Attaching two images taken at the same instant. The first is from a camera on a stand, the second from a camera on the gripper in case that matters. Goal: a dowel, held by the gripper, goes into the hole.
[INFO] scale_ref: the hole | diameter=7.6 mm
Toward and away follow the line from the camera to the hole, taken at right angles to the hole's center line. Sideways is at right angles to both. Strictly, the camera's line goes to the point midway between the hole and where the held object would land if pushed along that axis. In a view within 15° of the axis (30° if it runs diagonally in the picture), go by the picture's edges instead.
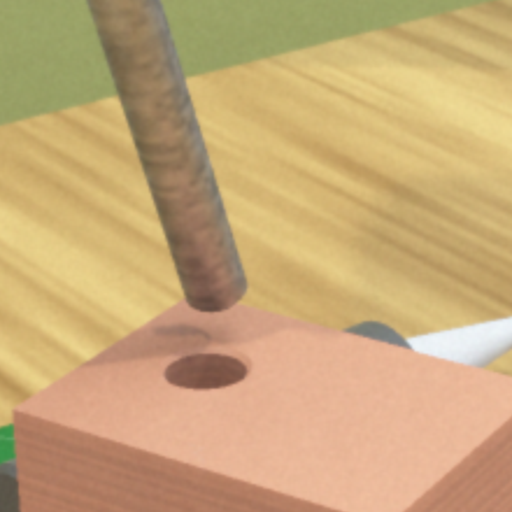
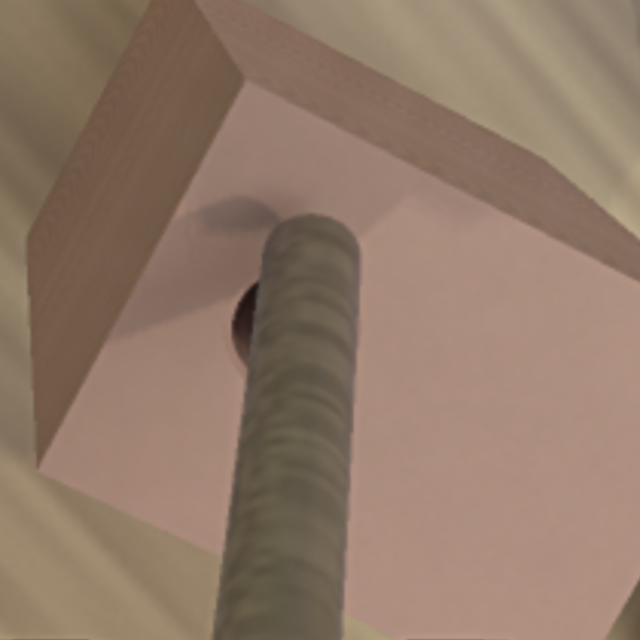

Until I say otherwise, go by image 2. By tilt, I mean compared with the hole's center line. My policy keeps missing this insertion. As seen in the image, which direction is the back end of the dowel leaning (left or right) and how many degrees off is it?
Left, 16 degrees

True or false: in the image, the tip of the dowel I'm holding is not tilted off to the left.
True

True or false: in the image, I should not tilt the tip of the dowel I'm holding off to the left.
False

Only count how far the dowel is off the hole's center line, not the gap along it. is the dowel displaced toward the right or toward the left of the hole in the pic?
toward the right

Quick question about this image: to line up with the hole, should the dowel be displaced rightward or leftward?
It should be displaced leftward.

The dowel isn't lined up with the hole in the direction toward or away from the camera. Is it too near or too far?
Too near

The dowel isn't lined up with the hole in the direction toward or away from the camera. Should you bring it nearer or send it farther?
Farther

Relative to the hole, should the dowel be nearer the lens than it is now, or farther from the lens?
Farther

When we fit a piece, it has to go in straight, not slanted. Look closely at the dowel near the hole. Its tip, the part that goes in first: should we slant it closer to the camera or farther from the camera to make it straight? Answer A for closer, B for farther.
B
